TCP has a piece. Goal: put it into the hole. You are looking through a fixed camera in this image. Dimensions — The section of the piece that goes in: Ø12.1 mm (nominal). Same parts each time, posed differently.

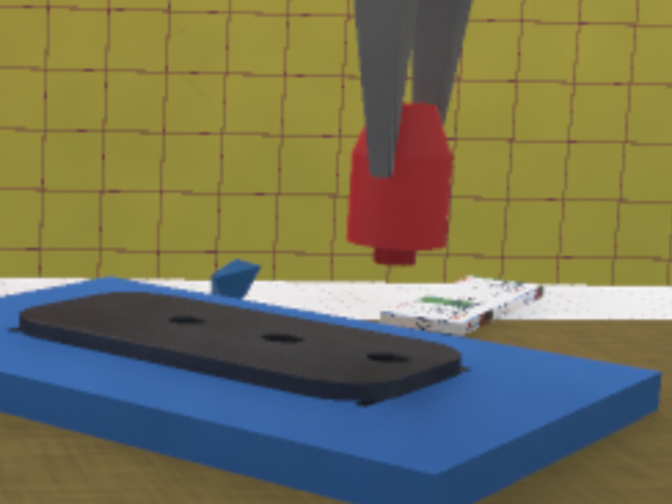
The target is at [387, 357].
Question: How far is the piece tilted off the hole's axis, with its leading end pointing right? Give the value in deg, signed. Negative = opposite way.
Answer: 0

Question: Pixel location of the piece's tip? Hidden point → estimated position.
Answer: [394, 263]

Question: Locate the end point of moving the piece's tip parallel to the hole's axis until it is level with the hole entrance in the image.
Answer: [387, 357]

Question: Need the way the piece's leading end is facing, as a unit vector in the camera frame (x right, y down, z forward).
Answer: [-0.03, 0.99, 0.16]

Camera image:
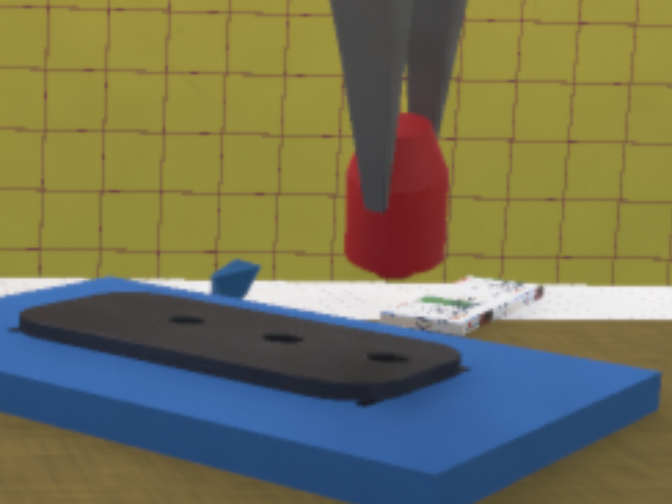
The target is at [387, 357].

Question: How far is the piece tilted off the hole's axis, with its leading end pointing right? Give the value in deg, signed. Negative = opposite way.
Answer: +2

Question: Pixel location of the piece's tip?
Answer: [393, 270]

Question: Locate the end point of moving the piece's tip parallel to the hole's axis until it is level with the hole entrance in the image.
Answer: [387, 357]

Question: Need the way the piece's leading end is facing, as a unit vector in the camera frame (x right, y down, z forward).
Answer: [0.08, 0.88, 0.46]

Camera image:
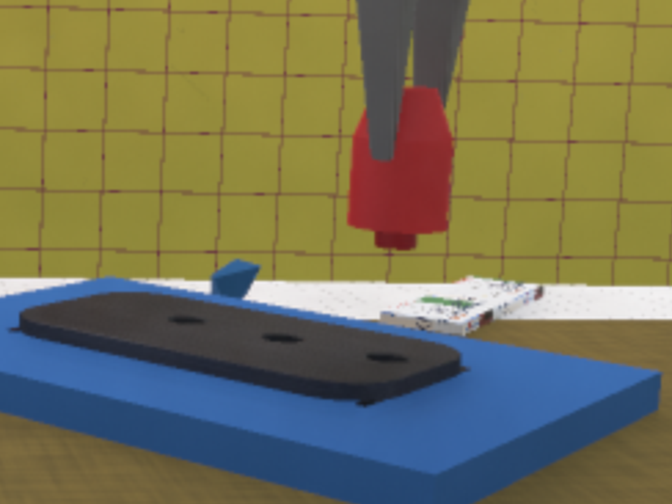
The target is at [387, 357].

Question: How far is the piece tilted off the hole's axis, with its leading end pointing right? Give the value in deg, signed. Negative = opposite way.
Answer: 0

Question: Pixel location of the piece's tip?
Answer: [395, 247]

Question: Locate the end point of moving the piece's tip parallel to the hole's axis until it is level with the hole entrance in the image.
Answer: [387, 357]

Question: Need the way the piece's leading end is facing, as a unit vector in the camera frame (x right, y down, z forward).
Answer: [-0.03, 0.99, 0.16]

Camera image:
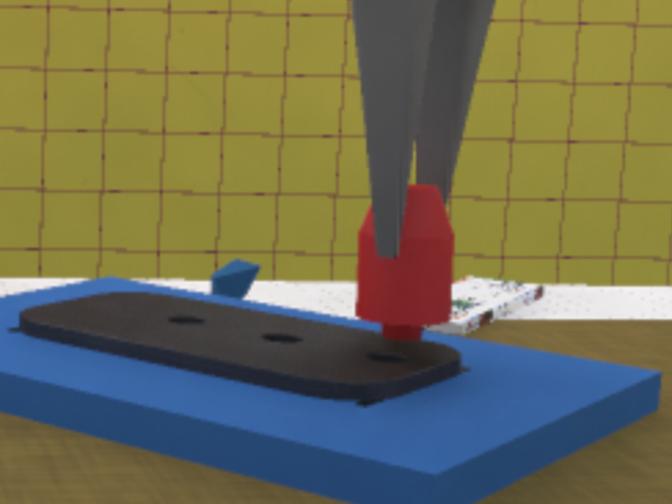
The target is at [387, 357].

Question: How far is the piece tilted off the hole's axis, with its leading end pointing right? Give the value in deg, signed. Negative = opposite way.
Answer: +2

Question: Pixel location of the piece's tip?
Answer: [402, 337]

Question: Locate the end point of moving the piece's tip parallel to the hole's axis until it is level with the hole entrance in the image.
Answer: [401, 345]

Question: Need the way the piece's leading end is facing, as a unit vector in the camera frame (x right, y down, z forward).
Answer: [-0.01, 0.99, 0.13]

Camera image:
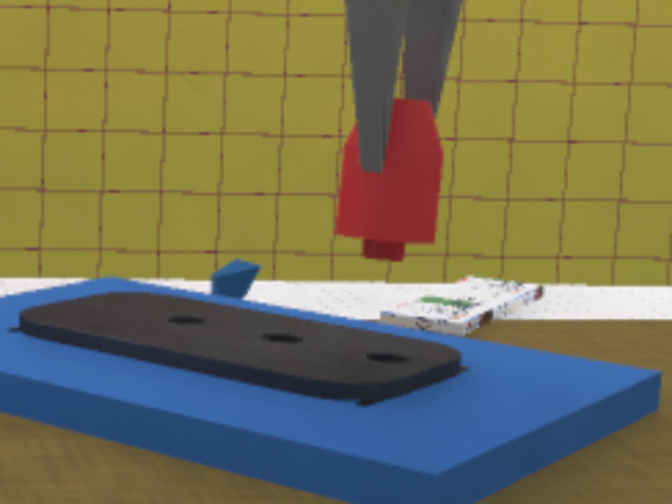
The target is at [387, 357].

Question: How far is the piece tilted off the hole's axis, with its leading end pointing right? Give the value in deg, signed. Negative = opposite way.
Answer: -2

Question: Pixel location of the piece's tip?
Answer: [382, 258]

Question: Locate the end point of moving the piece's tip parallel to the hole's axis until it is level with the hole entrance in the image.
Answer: [375, 358]

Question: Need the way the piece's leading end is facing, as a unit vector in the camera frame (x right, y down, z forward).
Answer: [-0.08, 0.99, 0.09]

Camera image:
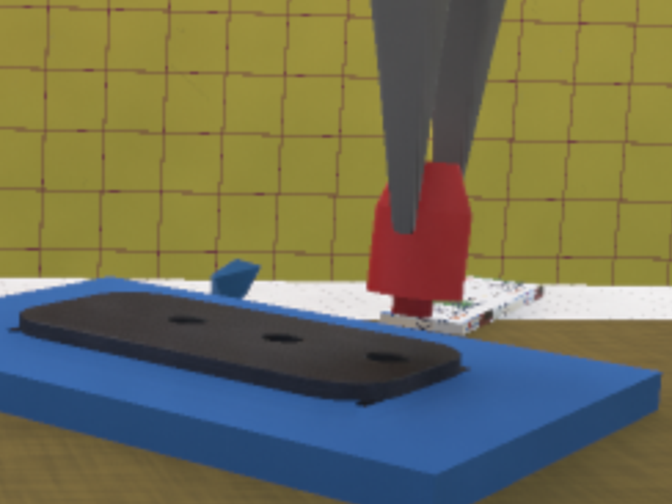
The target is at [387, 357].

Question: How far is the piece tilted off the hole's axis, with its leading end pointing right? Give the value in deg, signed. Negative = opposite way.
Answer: -2

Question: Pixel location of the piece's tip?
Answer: [411, 315]

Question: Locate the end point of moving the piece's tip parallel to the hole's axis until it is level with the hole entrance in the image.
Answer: [409, 349]

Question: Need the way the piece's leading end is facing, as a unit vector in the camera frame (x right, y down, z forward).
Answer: [-0.09, 0.99, 0.07]

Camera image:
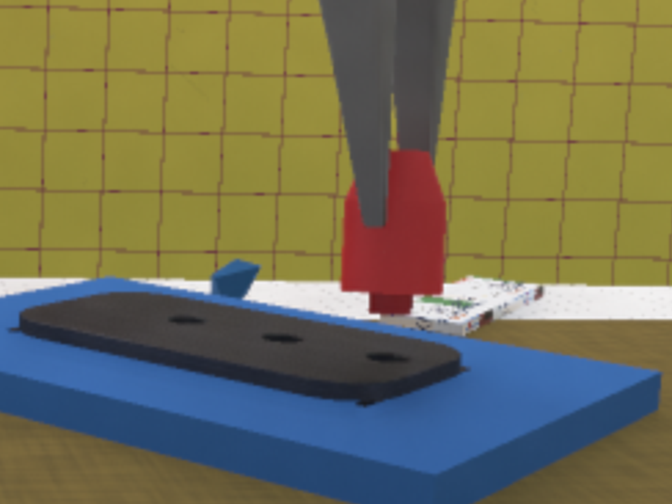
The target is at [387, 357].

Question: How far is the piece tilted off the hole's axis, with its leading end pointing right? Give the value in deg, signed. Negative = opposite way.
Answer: +1

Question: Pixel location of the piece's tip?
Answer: [390, 314]

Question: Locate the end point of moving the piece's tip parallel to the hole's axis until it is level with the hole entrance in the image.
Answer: [386, 368]

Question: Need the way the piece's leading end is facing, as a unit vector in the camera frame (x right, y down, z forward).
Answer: [-0.05, 1.00, 0.01]

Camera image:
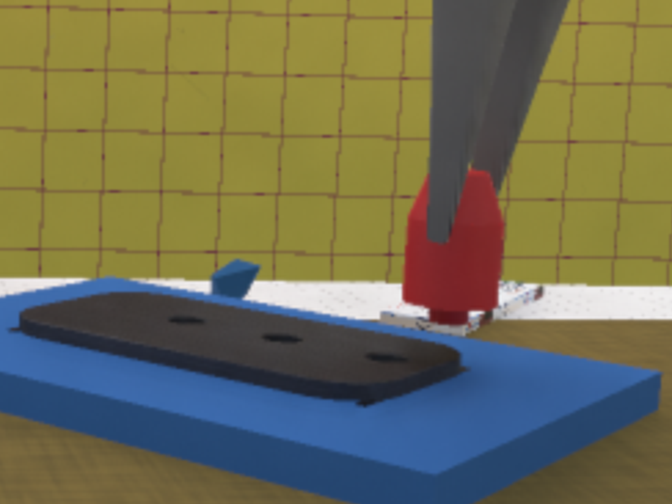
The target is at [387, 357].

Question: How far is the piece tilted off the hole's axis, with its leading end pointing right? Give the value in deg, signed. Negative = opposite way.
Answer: 0

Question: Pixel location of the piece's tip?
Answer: [447, 321]

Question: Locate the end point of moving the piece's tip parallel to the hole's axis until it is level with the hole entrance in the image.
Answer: [446, 346]

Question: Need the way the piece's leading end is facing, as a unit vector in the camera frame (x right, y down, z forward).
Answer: [-0.03, 0.99, 0.16]
